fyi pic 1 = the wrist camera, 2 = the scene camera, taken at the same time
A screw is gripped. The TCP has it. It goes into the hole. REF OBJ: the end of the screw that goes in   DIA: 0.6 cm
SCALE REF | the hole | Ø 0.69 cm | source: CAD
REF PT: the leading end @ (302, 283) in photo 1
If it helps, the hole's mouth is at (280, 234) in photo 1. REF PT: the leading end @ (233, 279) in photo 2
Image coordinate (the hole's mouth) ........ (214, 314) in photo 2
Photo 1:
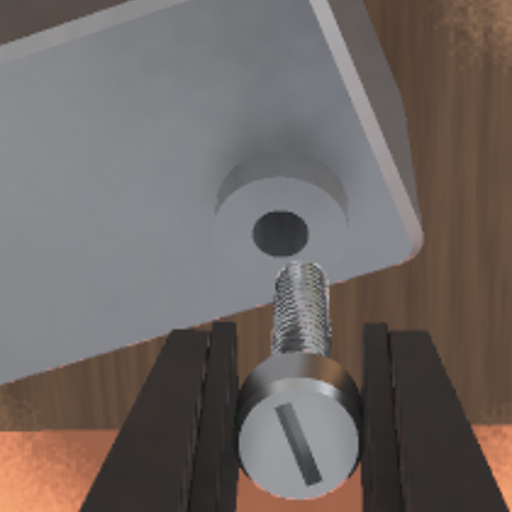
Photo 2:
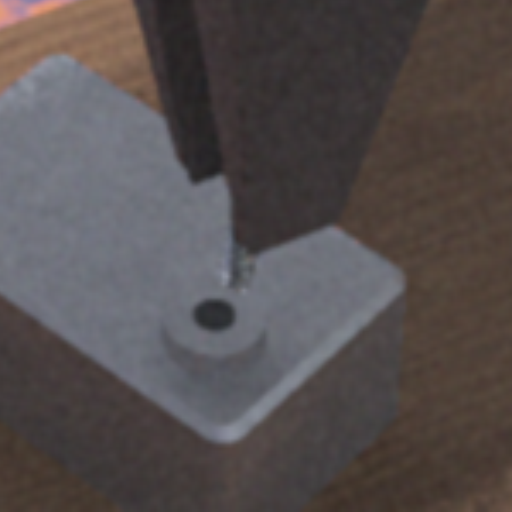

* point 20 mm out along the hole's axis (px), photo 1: (273, 373)
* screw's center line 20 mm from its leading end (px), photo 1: (299, 411)
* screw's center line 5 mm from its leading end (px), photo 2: (240, 254)
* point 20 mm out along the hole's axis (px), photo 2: (216, 223)
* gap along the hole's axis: 9.7 mm
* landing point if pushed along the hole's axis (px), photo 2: (232, 323)
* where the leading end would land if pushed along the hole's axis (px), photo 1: (303, 222)
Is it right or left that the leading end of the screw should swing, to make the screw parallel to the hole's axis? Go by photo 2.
right
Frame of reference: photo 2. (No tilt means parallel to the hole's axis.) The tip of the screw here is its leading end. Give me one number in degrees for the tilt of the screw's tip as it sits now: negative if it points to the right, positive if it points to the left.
+10.2°
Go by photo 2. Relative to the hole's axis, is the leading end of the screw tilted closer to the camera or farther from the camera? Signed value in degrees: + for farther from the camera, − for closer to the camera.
-5.7
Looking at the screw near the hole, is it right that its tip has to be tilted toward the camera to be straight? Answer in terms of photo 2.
No
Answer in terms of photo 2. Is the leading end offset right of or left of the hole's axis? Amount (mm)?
right, 2.9 mm
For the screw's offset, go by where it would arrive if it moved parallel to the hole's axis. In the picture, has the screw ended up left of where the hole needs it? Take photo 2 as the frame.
No
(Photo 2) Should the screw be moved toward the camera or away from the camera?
away from the camera
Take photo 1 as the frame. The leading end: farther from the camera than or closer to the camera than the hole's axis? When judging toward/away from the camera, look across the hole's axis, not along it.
closer
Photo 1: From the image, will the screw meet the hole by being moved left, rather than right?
Yes
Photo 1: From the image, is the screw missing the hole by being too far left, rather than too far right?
No
